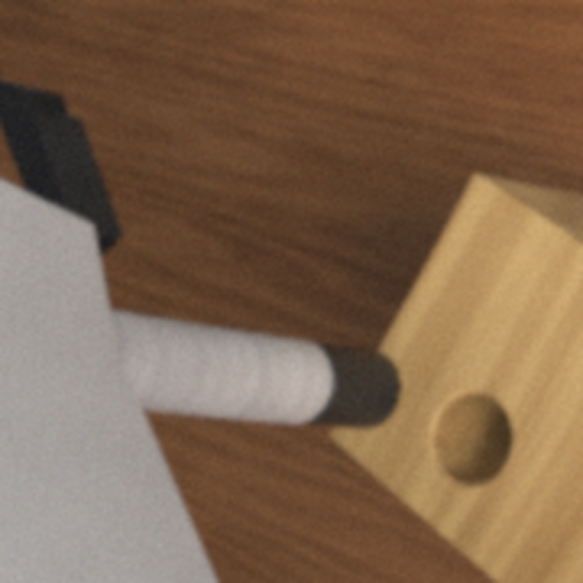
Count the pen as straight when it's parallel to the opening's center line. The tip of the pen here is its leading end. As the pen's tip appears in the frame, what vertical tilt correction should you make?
Tip tilted up
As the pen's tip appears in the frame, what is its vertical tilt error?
Tip tilted down
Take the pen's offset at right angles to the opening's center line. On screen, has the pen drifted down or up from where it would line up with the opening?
Up
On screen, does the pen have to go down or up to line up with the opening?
Down
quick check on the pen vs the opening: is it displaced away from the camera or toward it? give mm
away from the camera, 8.5 mm
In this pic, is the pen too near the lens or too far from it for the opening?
Too far
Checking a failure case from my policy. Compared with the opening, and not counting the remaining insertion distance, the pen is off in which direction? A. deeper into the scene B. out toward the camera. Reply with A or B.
A
